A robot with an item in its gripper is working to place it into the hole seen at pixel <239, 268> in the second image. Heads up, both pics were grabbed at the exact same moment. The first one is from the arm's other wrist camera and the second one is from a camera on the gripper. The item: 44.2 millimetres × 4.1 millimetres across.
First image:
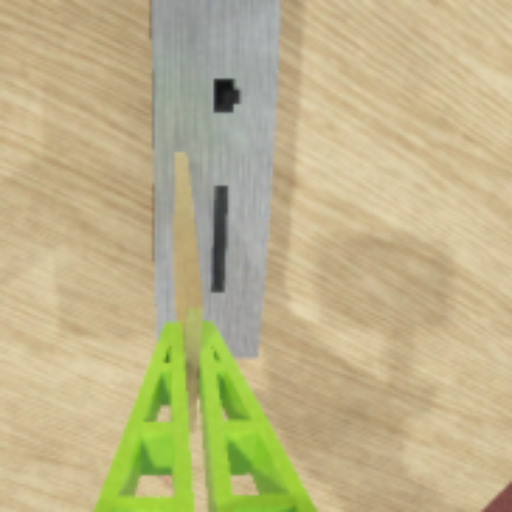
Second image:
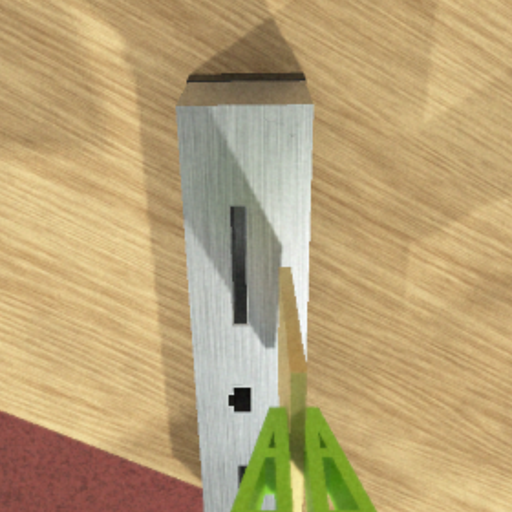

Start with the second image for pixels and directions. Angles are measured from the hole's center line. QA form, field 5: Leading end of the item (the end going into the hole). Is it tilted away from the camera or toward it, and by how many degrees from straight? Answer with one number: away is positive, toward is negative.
6.7°
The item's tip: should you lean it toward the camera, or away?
toward
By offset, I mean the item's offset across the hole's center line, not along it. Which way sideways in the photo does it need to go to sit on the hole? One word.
left
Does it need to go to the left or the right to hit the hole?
left
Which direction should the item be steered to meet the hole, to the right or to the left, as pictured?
It should be steered to the left.
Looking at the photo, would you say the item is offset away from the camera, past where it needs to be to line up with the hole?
Yes
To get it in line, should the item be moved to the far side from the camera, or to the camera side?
To the camera side, 18.2 mm.
